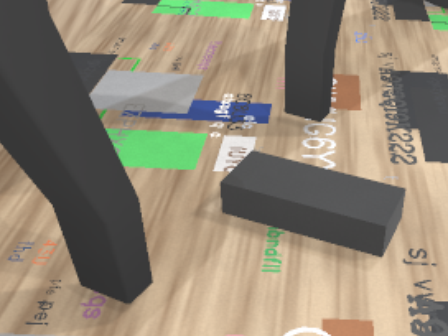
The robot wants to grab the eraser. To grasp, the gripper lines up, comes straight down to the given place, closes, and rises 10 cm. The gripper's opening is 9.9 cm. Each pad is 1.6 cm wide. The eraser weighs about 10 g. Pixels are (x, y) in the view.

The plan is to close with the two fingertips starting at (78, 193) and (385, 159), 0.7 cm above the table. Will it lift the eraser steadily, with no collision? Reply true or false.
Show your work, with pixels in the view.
Way in: clear.
The fingers overlap it by 0.5 cm from their tips.
They meet a corner or a slope.
That's too steep for friction to hold.
Answer: false
